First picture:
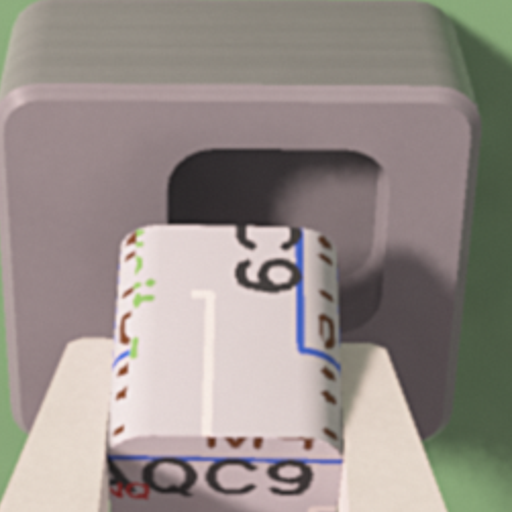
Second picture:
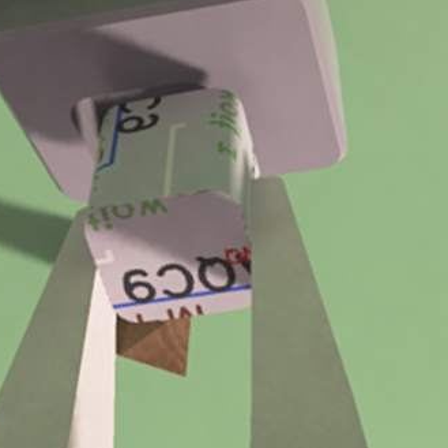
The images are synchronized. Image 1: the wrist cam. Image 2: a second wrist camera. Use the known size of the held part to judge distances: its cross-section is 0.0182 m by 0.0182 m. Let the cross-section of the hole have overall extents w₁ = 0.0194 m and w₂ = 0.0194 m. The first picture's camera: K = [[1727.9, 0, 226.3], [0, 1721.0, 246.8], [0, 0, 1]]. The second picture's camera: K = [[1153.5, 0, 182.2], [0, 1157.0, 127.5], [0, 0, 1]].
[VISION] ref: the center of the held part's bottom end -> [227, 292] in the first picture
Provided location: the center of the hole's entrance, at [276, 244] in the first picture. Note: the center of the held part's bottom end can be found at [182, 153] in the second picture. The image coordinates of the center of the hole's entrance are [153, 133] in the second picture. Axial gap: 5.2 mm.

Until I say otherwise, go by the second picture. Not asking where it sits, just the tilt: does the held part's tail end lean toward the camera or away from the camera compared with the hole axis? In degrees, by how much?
19° toward

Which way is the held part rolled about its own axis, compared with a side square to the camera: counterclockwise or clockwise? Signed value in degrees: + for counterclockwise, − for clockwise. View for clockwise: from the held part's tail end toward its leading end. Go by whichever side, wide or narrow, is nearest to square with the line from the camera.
17

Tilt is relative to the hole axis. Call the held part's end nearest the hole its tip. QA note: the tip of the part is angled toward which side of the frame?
Right

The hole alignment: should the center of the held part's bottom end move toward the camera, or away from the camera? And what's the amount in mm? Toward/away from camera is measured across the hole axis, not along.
2.7 mm away

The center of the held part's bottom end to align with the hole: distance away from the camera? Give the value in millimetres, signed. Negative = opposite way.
2.7

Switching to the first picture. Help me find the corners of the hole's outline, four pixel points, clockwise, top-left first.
[166, 148], [392, 149], [379, 334], [167, 333]

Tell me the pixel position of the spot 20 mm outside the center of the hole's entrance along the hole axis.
[285, 378]

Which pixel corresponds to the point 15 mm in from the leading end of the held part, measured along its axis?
[225, 438]

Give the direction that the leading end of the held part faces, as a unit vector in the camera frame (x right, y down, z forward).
[0.02, -0.78, 0.63]

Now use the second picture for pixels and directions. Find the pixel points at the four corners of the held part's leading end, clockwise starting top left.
[95, 108], [236, 83], [265, 196], [133, 217]

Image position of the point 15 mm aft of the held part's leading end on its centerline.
[176, 228]

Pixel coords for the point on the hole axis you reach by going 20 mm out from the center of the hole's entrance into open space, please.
[153, 264]

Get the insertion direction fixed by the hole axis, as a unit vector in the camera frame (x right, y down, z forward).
[-0.01, -0.81, 0.59]

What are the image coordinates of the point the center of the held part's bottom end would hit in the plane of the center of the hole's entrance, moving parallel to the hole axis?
[182, 121]

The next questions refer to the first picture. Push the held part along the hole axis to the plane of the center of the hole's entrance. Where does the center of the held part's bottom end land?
[227, 260]
